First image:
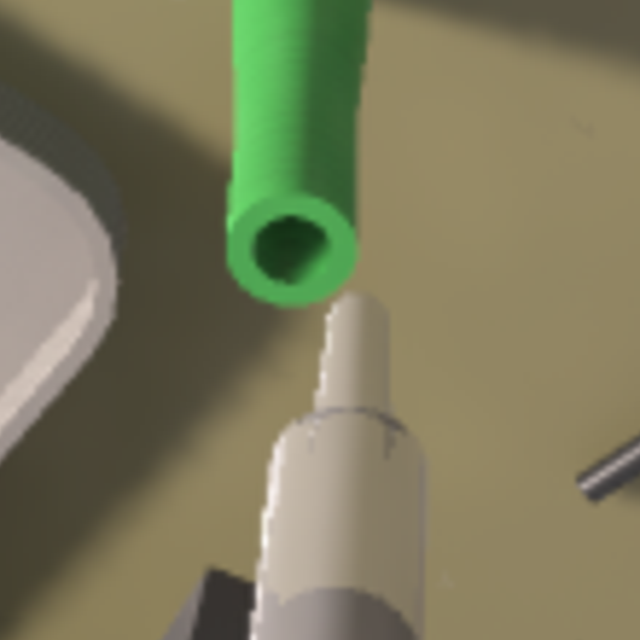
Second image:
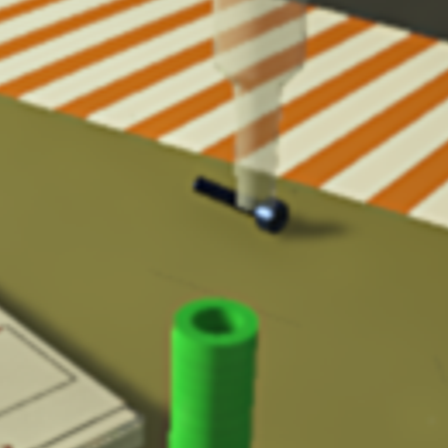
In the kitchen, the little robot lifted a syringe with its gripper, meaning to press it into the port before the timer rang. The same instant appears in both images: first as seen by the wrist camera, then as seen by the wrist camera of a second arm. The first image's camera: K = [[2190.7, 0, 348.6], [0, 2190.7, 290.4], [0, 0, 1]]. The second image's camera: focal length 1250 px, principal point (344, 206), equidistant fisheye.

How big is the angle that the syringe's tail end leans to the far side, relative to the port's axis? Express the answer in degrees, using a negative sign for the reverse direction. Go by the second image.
-1
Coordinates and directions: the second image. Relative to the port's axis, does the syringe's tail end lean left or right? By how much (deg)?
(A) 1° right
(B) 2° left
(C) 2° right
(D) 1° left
B
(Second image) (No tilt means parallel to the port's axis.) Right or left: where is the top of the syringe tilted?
left
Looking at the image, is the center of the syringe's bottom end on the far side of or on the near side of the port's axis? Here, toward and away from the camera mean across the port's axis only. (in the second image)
far side
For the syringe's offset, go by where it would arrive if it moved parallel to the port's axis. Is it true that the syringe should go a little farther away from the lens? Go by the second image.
No
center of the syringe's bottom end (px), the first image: (359, 317)
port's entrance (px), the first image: (291, 250)
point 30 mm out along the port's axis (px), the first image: (282, 464)
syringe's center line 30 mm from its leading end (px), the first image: (343, 565)
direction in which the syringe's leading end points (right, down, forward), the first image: [0.04, -0.55, 0.84]
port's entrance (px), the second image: (216, 320)
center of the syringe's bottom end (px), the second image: (256, 201)
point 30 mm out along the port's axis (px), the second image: (226, 109)
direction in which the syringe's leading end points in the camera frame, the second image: [-0.05, 0.88, 0.48]
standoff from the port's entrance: 15 mm
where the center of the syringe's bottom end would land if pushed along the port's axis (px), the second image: (250, 302)
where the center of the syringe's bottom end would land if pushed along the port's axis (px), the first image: (359, 218)
